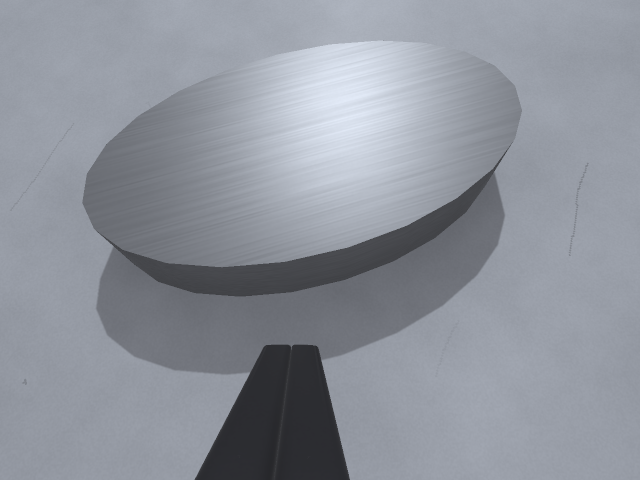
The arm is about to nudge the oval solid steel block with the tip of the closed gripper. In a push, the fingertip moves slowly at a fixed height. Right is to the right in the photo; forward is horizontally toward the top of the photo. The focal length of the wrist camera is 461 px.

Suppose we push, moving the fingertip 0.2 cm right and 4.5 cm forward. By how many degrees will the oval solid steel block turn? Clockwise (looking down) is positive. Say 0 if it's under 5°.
0

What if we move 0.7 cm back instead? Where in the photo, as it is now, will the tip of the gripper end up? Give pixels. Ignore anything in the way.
[290, 377]

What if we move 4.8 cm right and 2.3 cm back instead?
[479, 441]

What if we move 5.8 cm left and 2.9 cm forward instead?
[100, 250]

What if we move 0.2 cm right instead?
[299, 348]

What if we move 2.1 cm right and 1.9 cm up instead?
[375, 335]

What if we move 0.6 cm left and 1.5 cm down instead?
[275, 358]
